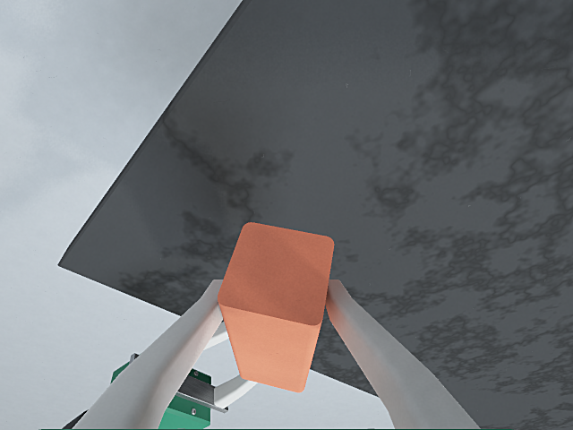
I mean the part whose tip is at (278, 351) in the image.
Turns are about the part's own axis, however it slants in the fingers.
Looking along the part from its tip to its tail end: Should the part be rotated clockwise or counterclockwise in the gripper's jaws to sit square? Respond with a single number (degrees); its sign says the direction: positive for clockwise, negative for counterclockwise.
+13.2

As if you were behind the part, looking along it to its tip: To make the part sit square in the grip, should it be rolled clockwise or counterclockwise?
Counterclockwise

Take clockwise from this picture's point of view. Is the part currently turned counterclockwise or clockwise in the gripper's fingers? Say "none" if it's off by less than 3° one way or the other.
Clockwise

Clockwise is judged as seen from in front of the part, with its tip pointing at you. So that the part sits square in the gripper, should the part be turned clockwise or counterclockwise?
Clockwise
